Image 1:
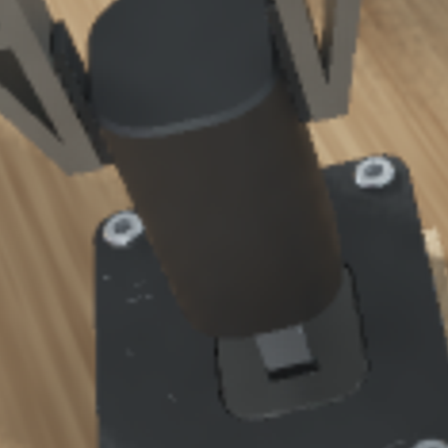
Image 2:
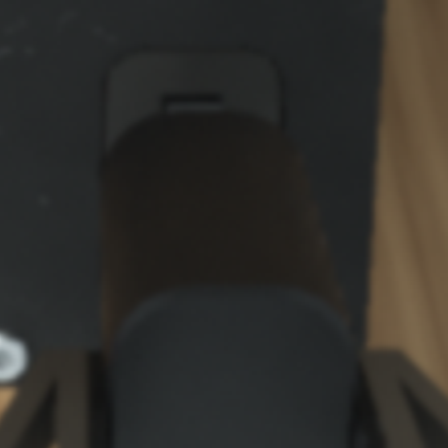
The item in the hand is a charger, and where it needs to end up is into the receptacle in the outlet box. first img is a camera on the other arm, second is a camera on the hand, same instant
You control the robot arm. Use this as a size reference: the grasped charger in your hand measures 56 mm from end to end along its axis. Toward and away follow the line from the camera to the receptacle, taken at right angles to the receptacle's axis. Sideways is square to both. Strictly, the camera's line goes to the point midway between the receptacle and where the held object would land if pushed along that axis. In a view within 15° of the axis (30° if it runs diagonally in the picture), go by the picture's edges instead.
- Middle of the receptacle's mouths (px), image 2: [192, 152]
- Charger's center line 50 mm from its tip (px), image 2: [226, 381]
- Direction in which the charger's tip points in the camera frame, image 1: [0.10, 0.64, 0.76]
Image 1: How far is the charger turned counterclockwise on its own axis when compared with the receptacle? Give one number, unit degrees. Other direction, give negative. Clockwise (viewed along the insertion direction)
0.0
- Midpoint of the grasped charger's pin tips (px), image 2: [192, 158]
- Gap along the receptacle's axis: 0.2 cm
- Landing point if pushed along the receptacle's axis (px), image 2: [191, 152]
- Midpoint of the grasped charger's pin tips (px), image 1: [285, 327]
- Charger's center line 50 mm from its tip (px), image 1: [195, 86]
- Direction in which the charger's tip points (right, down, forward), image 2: [0.00, -0.31, 0.95]
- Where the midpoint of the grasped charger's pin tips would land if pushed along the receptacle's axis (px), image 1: [287, 334]
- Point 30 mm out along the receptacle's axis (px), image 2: [209, 271]
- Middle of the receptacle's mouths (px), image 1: [288, 334]
